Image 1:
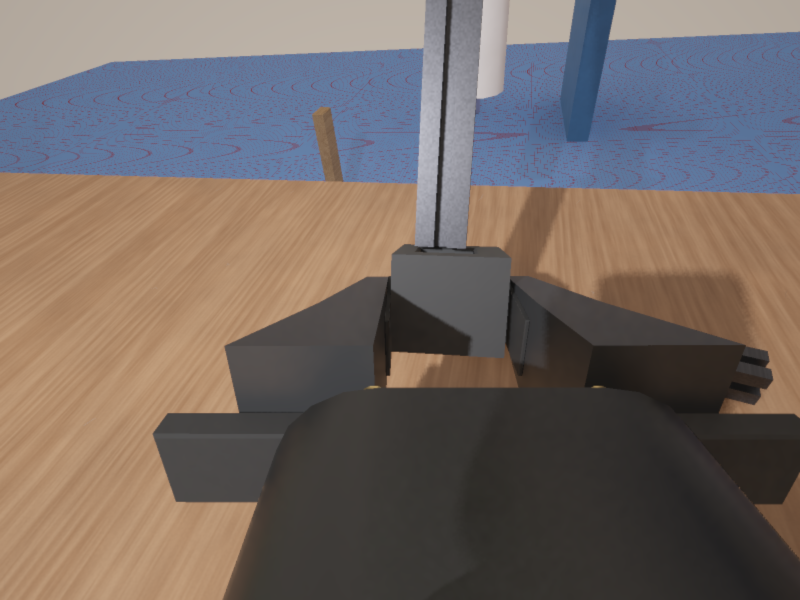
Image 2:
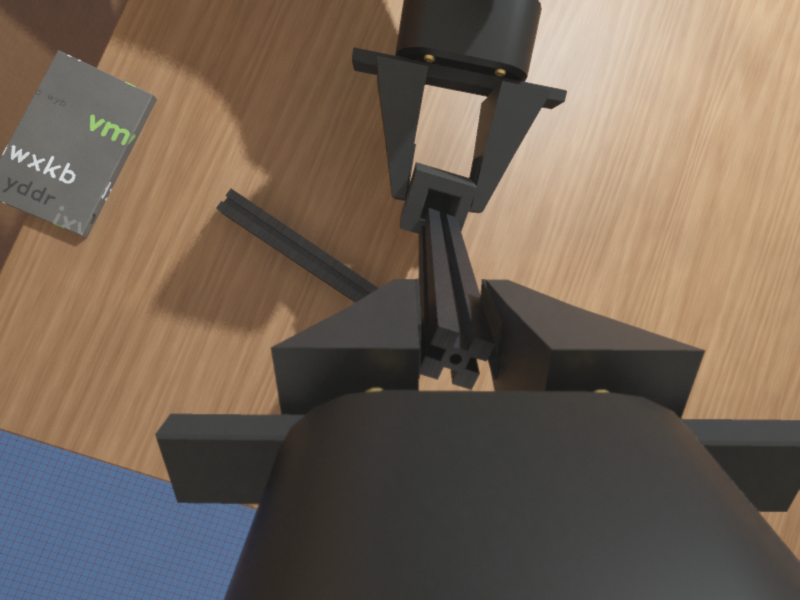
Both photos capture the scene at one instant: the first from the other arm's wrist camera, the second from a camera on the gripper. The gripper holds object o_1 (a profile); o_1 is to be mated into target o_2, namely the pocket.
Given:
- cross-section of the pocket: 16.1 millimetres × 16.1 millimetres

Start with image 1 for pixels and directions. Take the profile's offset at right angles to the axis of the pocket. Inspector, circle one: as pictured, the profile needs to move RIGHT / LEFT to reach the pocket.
Right
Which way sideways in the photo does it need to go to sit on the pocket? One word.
right
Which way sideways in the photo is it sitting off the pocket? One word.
left
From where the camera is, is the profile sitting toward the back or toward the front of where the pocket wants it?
back
